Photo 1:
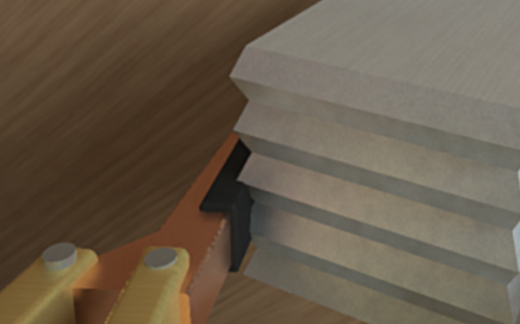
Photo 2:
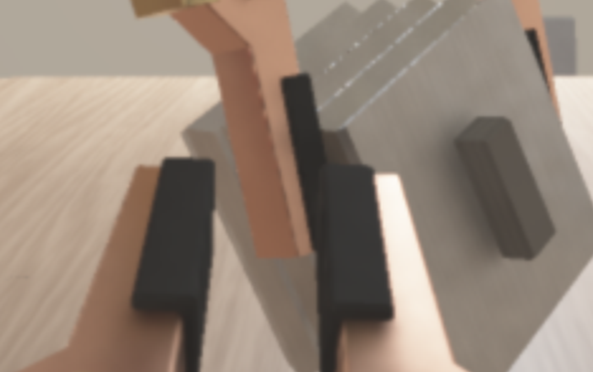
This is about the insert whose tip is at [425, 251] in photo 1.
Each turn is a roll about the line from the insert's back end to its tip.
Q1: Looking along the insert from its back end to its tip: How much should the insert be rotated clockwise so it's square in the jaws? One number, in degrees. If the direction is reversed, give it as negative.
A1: -22

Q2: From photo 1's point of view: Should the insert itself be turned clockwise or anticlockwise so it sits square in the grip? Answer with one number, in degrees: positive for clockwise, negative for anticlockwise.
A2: -22

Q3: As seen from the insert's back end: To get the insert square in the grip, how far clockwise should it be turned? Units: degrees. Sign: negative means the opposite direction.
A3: -22
